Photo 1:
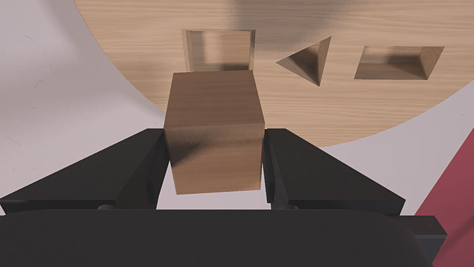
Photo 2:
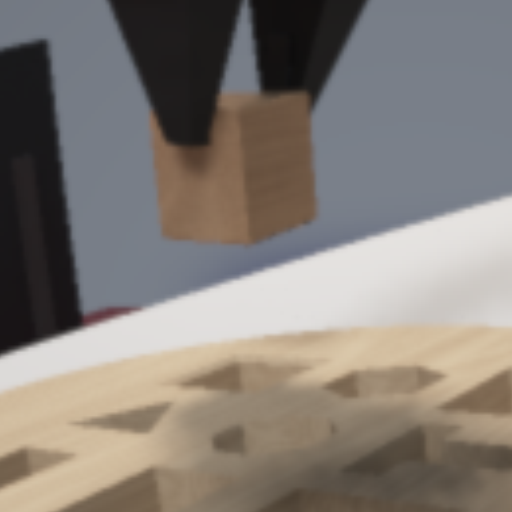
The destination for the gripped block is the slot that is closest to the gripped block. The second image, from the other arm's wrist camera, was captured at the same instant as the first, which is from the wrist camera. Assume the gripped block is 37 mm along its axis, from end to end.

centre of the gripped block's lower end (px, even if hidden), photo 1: [215, 103]
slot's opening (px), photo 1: [219, 62]
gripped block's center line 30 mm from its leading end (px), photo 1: [216, 149]
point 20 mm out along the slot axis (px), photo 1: [217, 83]
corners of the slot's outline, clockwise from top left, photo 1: [185, 32], [251, 33], [249, 87], [191, 87]
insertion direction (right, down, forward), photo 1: [0.00, -0.69, 0.72]
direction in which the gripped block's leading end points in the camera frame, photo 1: [-0.07, -0.63, 0.78]
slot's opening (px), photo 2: [245, 371]
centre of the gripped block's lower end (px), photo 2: [240, 229]
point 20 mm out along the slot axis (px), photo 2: [236, 304]
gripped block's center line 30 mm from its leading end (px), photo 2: [231, 124]
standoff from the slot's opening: 42 mm
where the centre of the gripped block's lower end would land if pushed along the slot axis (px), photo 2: [257, 372]
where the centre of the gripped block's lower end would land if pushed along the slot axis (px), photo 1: [219, 54]
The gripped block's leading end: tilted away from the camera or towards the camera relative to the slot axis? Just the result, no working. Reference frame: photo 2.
away
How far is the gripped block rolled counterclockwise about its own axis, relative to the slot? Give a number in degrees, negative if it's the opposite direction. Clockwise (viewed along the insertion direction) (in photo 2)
+0.5
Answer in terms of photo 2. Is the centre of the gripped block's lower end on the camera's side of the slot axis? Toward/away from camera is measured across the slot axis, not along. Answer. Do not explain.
yes
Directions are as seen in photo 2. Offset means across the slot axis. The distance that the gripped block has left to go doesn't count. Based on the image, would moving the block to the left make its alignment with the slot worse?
No
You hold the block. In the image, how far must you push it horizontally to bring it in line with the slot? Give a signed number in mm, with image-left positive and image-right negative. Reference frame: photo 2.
+3 mm
